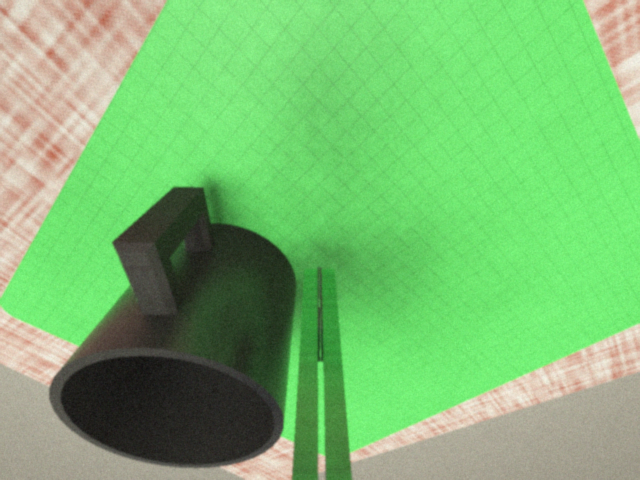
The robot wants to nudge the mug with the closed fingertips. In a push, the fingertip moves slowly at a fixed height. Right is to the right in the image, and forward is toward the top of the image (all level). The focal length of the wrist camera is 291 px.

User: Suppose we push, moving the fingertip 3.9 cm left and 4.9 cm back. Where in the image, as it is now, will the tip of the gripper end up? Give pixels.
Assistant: [238, 361]

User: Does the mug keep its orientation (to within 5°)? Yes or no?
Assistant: No
